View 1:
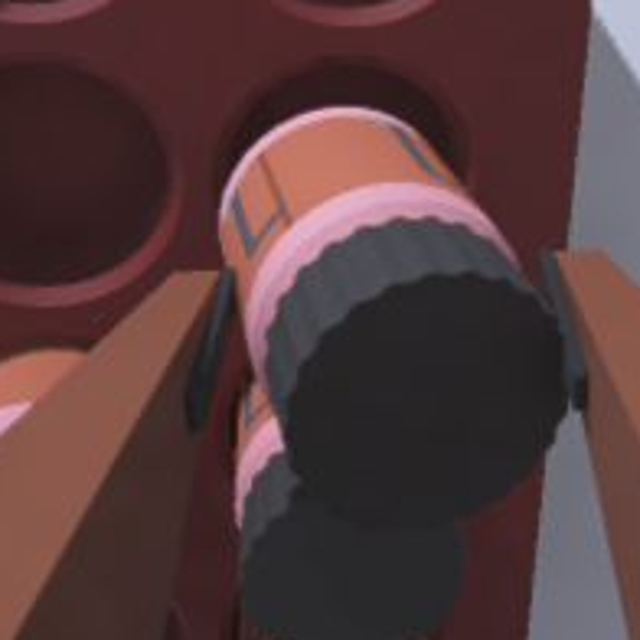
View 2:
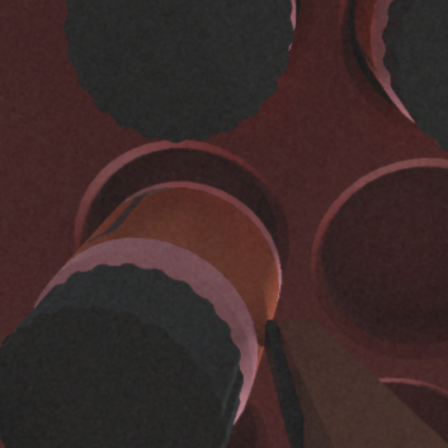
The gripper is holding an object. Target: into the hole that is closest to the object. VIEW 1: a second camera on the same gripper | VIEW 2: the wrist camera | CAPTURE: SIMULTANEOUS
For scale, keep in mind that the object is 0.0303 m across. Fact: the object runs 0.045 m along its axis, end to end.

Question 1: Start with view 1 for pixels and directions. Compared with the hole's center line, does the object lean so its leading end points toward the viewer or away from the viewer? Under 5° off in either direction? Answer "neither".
neither
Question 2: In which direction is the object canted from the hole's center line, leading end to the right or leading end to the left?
left
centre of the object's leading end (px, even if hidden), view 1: (333, 210)
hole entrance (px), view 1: (345, 180)
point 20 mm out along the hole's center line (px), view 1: (357, 245)
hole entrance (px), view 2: (180, 243)
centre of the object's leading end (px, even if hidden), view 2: (189, 266)
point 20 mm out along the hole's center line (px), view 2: (169, 293)
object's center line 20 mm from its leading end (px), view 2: (158, 321)
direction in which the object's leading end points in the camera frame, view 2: [0.24, -0.31, 0.92]
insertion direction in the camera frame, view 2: [0.09, -0.32, 0.94]
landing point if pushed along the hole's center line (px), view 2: (193, 244)
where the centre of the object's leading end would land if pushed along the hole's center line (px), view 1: (329, 181)
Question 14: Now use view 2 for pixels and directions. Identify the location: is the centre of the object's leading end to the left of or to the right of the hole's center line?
right
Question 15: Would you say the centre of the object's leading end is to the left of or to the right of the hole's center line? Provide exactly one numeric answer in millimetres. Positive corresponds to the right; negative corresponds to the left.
2.2
